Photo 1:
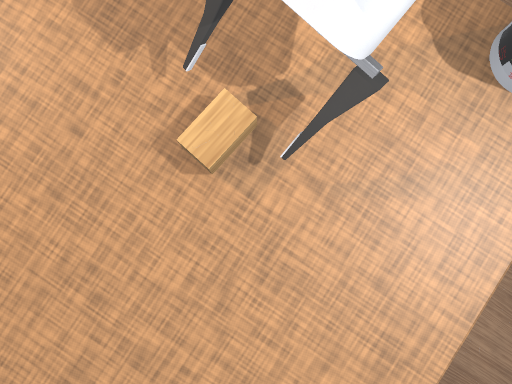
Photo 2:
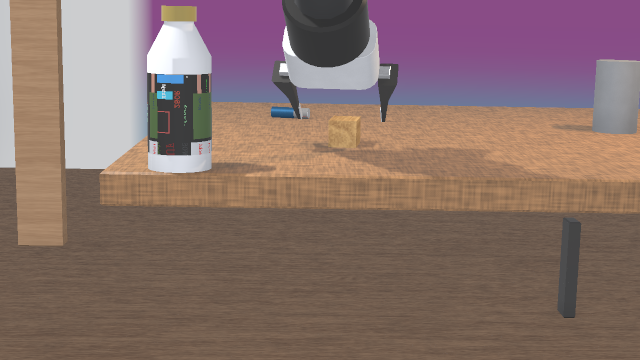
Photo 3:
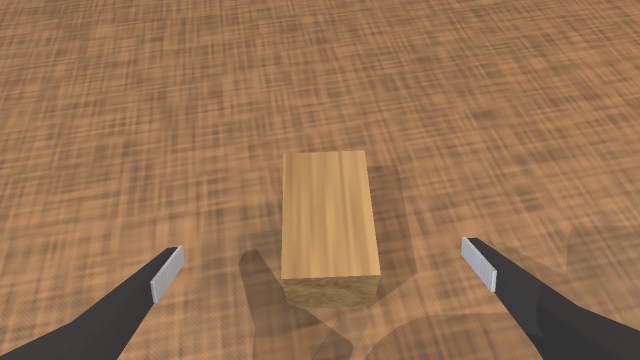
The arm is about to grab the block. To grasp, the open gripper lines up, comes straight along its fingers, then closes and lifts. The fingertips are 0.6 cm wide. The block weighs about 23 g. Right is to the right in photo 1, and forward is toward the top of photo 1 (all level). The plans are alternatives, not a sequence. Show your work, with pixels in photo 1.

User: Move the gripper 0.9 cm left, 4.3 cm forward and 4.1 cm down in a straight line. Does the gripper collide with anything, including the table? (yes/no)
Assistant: Path of the gripper's tip: [234, 112] to [224, 69]
Height above the table: 2.9 cm to -1.2 cm
After 4.0 cm, a finger hits the table at [187, 42].
Answer: yes

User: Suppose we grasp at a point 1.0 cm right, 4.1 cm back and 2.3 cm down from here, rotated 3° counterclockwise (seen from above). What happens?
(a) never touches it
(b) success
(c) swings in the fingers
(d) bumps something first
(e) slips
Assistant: Open fingertips: [204, 140] and [297, 217]
Their height above the table: 0.7 cm
Way in: a finger hits the block at [230, 100].
Answer: d
